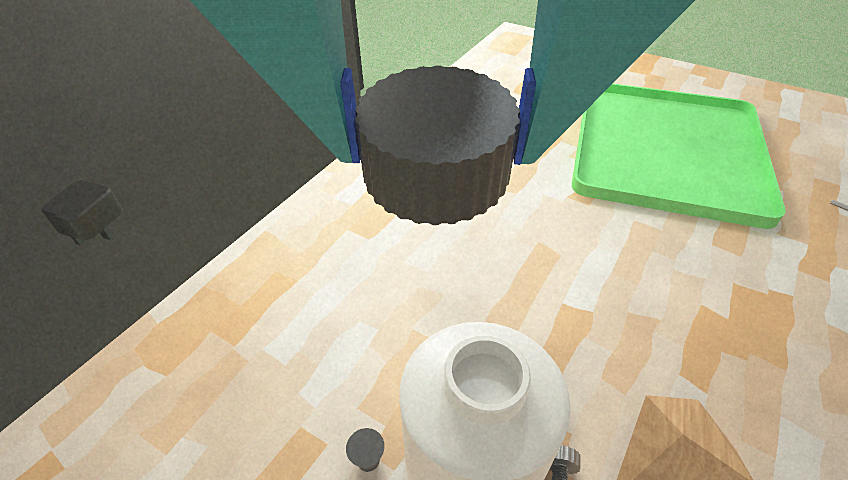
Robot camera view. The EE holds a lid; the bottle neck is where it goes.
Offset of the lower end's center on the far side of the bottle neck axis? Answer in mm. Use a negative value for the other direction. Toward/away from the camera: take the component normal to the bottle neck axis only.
7.5

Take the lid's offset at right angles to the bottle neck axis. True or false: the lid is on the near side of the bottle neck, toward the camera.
False

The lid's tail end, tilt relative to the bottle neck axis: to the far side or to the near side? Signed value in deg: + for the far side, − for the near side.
-4

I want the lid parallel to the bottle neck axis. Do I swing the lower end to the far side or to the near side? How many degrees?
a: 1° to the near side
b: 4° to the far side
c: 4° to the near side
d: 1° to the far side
c

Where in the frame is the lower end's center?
(436, 171)

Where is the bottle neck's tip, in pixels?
(487, 370)

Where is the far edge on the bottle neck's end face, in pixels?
(488, 335)

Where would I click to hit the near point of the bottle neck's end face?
(485, 410)

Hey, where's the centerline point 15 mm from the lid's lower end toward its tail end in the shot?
(436, 125)

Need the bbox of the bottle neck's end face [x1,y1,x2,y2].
[445, 335, 529, 410]

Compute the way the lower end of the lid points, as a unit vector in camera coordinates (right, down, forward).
[0.02, 0.64, 0.77]

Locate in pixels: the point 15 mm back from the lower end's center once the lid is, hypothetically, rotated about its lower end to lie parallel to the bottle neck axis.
(436, 122)

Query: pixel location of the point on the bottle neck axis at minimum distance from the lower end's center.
(516, 194)
